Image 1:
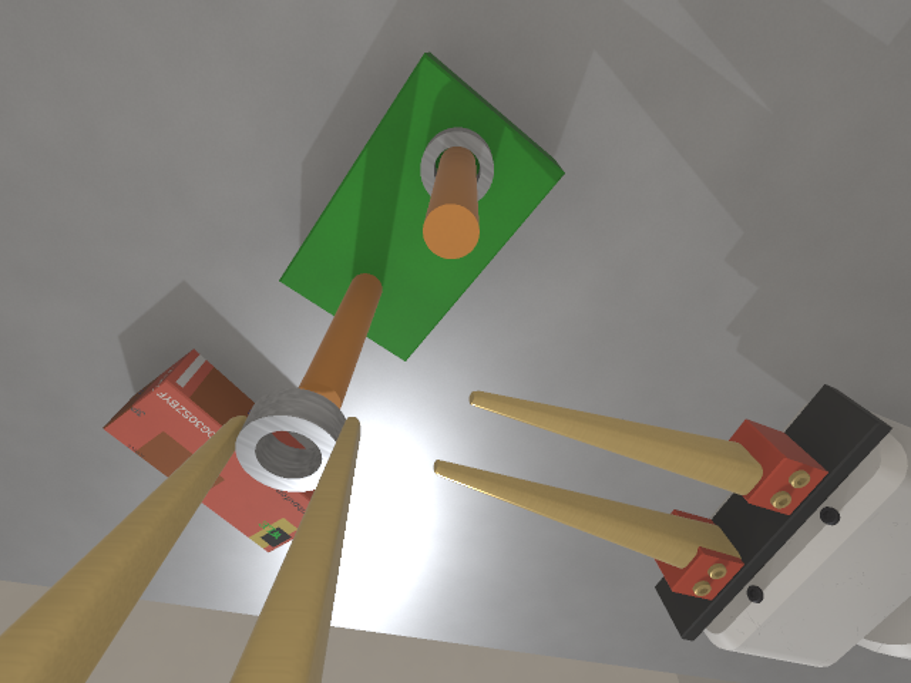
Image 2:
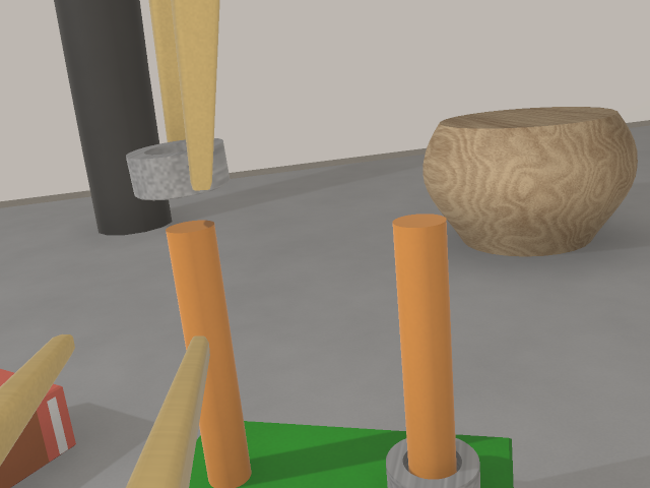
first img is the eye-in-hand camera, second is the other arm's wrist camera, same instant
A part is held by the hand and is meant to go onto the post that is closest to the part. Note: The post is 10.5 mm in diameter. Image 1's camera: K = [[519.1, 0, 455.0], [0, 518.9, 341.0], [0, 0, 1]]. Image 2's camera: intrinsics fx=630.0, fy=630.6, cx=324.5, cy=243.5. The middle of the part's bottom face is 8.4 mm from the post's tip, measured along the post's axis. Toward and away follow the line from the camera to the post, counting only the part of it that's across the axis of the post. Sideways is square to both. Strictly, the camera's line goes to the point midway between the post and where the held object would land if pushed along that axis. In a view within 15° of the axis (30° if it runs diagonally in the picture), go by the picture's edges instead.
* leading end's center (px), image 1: [299, 426]
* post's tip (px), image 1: [317, 402]
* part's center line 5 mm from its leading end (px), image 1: [293, 442]
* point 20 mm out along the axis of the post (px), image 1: [291, 465]
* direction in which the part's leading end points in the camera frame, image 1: [-0.01, -0.53, 0.85]
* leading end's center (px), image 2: [183, 187]
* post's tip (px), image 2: [190, 226]
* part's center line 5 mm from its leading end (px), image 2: [178, 164]
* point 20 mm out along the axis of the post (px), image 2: [175, 134]
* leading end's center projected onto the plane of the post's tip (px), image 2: [189, 224]
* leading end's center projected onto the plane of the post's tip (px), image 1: [310, 402]
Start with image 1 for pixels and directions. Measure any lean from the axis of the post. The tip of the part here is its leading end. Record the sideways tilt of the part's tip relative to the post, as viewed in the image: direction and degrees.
Left, 2.7°
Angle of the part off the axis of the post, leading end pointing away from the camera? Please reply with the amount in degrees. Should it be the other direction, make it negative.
-1.4
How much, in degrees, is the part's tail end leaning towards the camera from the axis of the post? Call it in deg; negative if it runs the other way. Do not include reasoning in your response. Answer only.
-1.4
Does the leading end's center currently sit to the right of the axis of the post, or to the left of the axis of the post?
left
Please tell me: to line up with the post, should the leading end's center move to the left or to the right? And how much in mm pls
right, 2 mm
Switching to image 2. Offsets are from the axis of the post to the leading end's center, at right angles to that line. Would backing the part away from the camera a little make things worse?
Yes
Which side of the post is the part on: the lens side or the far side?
the far side
